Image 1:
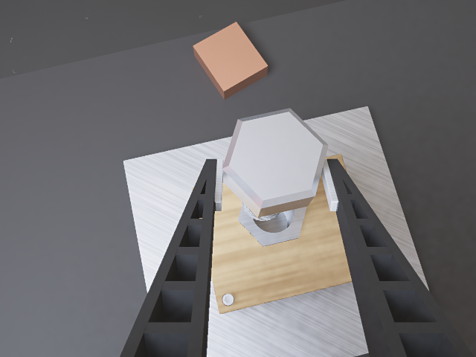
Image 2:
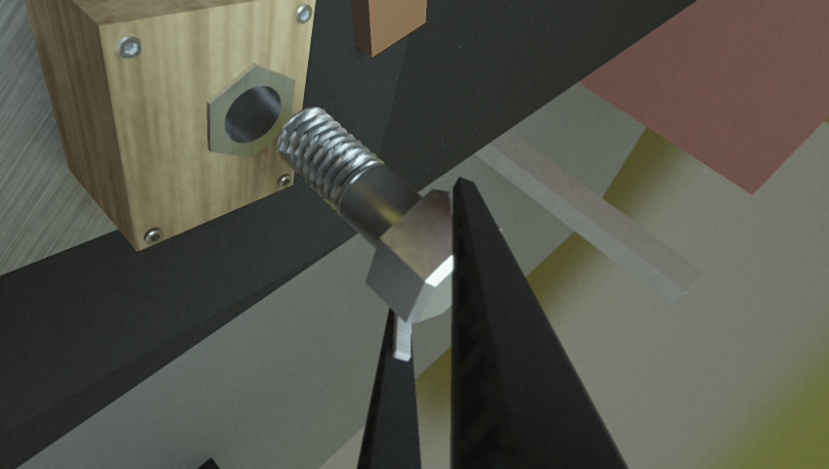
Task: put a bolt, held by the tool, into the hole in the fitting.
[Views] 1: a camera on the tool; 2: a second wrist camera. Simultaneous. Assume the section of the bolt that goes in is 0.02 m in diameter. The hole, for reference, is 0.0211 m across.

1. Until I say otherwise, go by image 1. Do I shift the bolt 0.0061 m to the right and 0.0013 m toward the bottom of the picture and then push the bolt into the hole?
Yes. It's already straight, so go ahead.
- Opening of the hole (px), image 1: (272,211)
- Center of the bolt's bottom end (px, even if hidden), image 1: (262,200)
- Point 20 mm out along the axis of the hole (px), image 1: (276,202)
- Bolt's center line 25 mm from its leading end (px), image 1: (266,186)
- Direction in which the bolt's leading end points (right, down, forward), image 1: [-0.02, 0.26, 0.97]
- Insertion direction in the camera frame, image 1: [0.00, 0.26, 0.96]
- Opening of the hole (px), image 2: (253,115)
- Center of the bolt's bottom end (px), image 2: (301,133)
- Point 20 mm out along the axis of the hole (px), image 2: (292,150)
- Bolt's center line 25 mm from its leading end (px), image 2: (355,183)
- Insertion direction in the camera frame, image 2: [-0.70, -0.62, 0.35]
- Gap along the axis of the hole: 0.0198 m
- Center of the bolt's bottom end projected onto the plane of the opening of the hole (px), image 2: (261,98)
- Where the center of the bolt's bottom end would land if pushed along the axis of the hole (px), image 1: (260,209)

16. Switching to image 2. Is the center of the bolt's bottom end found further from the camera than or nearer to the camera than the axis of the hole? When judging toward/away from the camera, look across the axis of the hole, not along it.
Nearer

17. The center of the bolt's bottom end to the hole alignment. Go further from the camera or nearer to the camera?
Further

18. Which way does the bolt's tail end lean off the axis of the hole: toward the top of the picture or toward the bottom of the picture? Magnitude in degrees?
Down, 1°
